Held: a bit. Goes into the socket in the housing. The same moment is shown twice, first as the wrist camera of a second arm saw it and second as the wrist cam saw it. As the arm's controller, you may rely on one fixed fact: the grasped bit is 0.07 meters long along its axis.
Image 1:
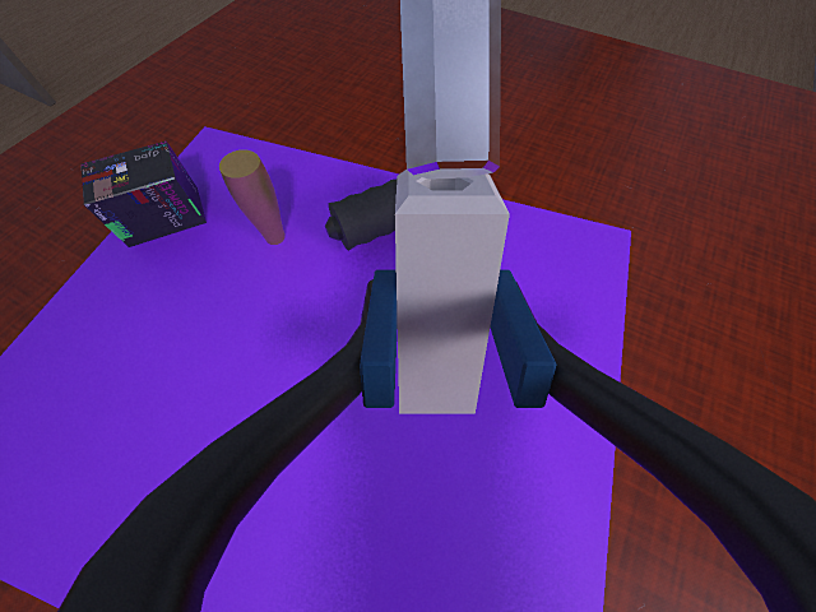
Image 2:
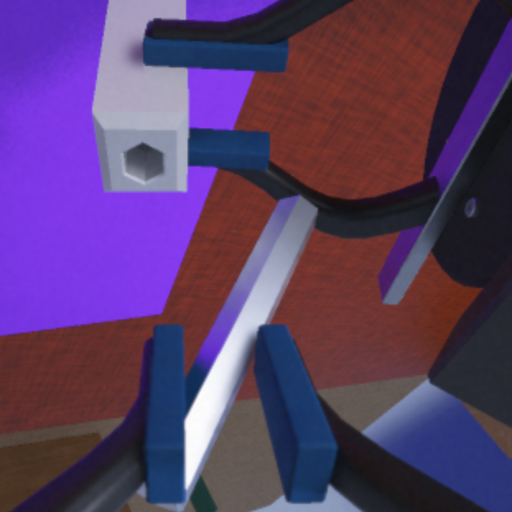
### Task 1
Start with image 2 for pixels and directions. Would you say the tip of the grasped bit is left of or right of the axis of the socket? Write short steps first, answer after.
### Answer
Tip at (298, 211), socket at (143, 164)
Gap along the axis ≈ 12.8 mm
Pushed straight in, it lands at (291, 174)
Its miss has a component of 146.2 px right
Scale that way ≈ 4.33 px/mm
Offset = 146.2 / 4.33 = 33.8 mm
Answer: Right

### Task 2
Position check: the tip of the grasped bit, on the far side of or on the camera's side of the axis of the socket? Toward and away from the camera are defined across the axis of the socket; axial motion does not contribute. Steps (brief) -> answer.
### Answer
Image 2: tip at (298, 211), socket at (143, 164)
Image 1: tip at (453, 173), socket at (445, 181)
Let g be the gap along the axis, d the offset away from image 2's camera, and s the offset to the right in image 2
s ≈ 33.8 mm
In image 2 it looks 6.8 mm out along the axis: 0.59 g + 0.78 d - 0.19 s = 6.8
In image 1 it looks 0.7 mm out along the axis: 0.94 g - 0.08 d - 0.32 s = 0.7
Solving: g = 12.9 mm, d = 7.2 mm
Answer: Far side

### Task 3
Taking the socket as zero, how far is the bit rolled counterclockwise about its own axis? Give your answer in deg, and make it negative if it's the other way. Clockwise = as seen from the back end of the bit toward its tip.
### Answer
5
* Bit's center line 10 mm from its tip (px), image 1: (452, 68)
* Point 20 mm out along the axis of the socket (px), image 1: (452, 61)
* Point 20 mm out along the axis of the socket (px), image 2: (140, 225)
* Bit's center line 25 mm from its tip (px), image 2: (257, 293)
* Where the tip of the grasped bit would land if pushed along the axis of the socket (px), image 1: (446, 276)
